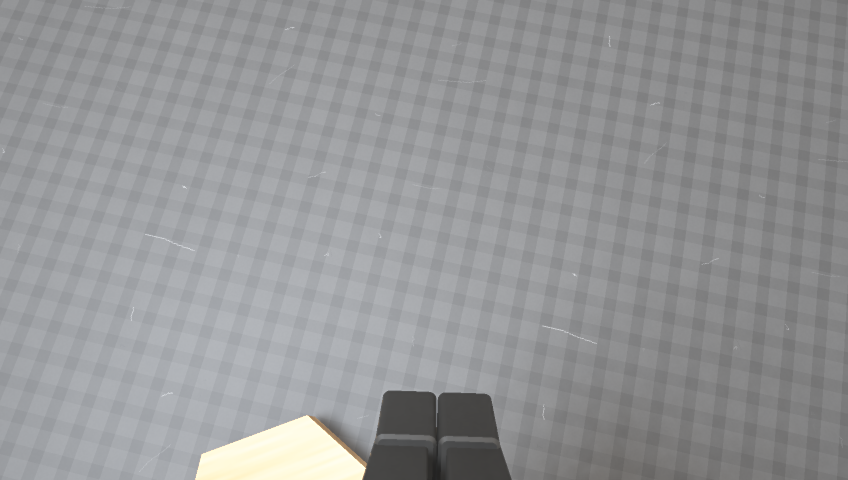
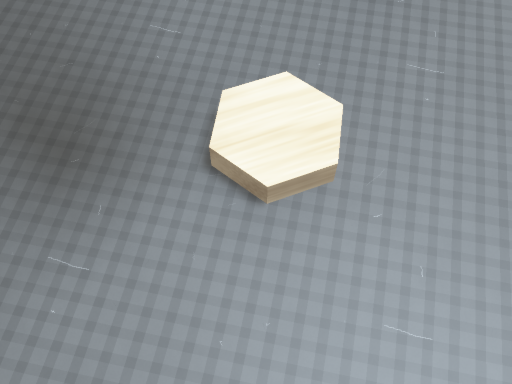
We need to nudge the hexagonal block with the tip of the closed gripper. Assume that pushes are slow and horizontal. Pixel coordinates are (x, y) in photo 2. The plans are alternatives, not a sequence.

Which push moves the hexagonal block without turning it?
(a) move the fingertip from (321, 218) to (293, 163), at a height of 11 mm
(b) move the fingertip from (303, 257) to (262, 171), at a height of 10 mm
(a)

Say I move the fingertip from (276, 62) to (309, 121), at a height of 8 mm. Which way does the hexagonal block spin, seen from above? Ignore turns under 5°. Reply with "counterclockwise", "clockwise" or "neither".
clockwise

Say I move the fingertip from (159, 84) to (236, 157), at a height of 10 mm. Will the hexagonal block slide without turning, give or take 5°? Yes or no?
No

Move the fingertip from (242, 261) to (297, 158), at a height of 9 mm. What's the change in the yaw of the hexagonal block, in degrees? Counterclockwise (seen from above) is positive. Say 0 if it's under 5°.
25

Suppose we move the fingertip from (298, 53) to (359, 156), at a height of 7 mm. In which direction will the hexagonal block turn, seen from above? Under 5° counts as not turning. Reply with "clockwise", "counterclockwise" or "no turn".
clockwise

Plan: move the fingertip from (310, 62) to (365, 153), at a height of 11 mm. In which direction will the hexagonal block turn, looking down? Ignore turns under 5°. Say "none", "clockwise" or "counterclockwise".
clockwise
